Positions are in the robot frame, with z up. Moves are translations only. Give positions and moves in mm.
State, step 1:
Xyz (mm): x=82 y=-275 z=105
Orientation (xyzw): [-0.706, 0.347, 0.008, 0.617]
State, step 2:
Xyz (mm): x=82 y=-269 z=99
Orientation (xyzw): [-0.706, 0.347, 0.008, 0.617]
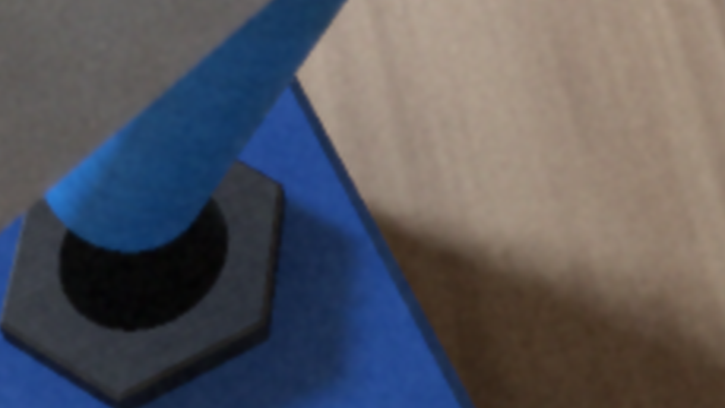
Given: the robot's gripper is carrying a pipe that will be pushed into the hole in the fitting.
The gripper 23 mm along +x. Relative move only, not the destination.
x=23 y=0 z=0
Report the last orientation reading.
[-0.706, 0.347, 0.008, 0.617]
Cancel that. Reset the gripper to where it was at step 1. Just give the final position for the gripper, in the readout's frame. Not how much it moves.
x=82 y=-275 z=105
